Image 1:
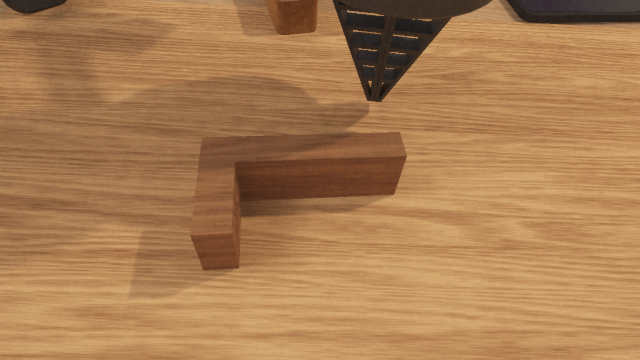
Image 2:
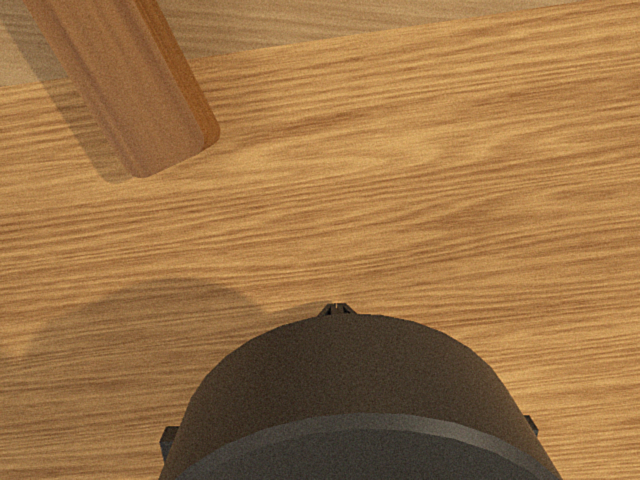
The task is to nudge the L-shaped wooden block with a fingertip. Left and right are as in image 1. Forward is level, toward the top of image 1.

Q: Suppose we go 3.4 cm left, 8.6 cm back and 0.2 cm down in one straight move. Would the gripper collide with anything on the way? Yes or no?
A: Yes
